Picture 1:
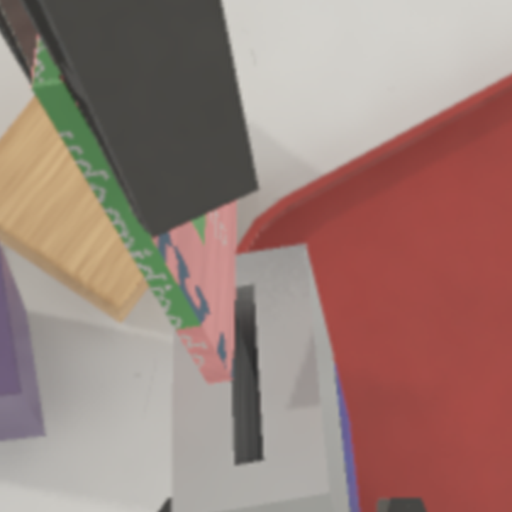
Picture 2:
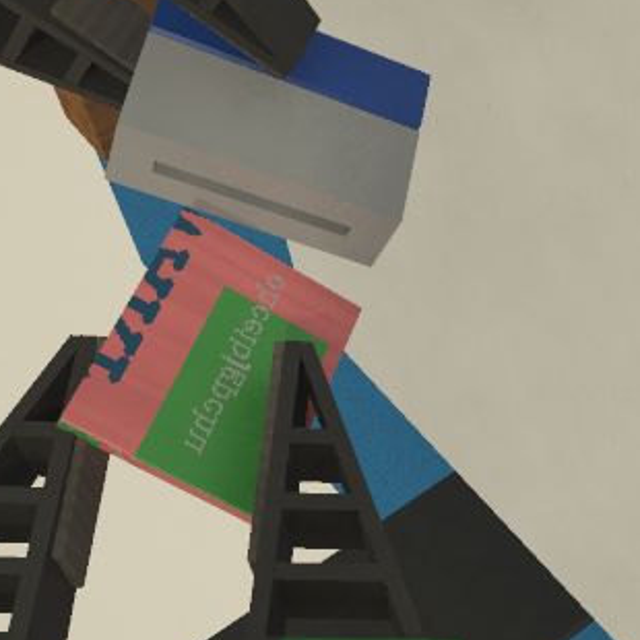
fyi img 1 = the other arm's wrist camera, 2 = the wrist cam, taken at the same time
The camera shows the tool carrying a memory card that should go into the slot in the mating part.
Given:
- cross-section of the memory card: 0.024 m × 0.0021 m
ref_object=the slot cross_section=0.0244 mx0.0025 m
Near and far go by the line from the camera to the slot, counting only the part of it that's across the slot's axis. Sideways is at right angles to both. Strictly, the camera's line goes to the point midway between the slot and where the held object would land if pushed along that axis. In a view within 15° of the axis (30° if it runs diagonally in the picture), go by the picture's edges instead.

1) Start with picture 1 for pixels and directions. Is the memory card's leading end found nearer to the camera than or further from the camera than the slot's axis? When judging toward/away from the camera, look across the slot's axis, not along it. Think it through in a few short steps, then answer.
Picture 1: leading end at (224, 273), slot at (244, 369)
Picture 2: leading end at (273, 261), slot at (253, 200)
Let g be the gap along the axis, d the offset away from picture 1's camera, and s the offset to the right in picture 1
s ≈ 0.7 mm
In picture 1 it looks 8.3 mm out along the axis: 0.78 g + 0.62 d = 8.3
In picture 2 it looks 4.1 mm across the axis (right is positive): 1.0 d + 0.07 s = 4.1
Solving: g = 7.4 mm, d = 4.1 mm
=> further
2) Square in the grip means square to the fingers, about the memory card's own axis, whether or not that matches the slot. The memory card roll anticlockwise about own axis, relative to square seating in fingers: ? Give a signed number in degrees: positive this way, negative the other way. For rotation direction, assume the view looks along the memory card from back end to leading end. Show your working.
Across its leading end, its midline runs from (212, 275) to (236, 271)
Square in the fingers, that would run from (213, 279) to (234, 267)
So it's rolled about 29° clockwise
=> -29
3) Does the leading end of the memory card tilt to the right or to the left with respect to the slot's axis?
right
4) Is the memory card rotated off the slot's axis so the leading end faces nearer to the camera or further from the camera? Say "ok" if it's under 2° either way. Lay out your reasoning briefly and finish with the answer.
If it were straight, the memory card would be seen about 55° from end-on
It's seen about 46° from end-on
Its back end leans 55 - 46 = 9° nearer to the camera, so its leading end points further from the camera
=> further
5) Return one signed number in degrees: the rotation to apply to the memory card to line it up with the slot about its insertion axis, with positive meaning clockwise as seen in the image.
-6
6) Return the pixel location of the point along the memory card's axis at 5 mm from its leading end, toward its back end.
(203, 233)
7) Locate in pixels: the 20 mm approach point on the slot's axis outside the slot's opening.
(184, 174)
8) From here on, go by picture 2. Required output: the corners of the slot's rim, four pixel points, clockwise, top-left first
(154, 161), (351, 227), (345, 236), (151, 171)
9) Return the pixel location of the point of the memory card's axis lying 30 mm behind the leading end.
(171, 461)
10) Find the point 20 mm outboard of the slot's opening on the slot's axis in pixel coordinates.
(215, 342)
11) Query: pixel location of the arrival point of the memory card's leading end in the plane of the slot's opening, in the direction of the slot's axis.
(285, 211)
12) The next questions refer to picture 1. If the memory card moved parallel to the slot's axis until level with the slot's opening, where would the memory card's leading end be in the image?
(244, 339)
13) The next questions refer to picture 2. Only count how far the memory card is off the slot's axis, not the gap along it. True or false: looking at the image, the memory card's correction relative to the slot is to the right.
False
